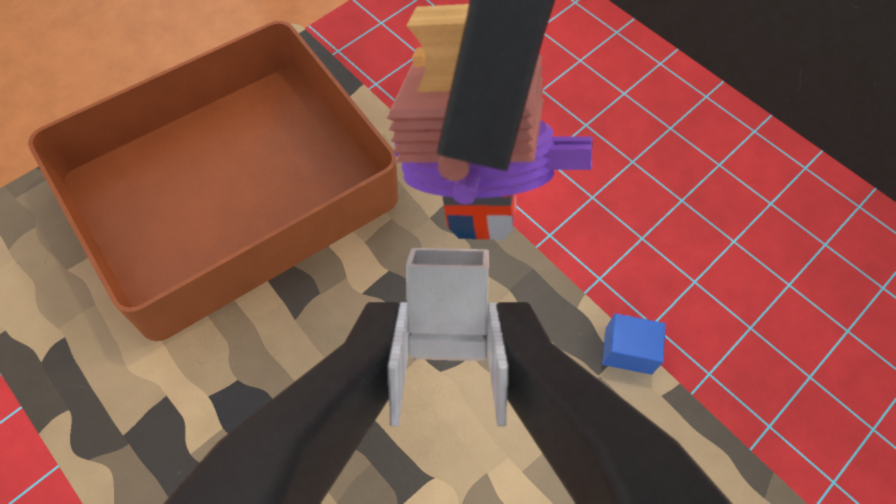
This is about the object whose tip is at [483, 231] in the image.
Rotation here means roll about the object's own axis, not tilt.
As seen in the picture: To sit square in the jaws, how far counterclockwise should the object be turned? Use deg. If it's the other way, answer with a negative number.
8.0
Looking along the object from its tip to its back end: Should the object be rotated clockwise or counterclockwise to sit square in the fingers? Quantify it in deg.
clockwise, 8.0 degrees
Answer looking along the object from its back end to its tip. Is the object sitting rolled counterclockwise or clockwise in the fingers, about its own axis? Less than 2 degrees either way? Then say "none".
clockwise
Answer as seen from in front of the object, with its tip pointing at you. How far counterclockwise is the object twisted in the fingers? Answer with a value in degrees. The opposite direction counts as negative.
8.0
